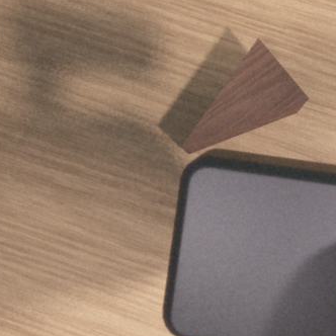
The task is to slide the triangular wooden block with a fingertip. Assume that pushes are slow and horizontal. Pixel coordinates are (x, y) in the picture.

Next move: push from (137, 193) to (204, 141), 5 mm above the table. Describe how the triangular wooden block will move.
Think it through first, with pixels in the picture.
In the picture, it goes mostly right.
The center of mass is at (248, 102). Projected to the push's height, it's at (247, 107).
The push's line passes through the center of mass.
Pushing right, through the center of mass, slides it with almost no turn.
Answer: It slides along with almost no turn.
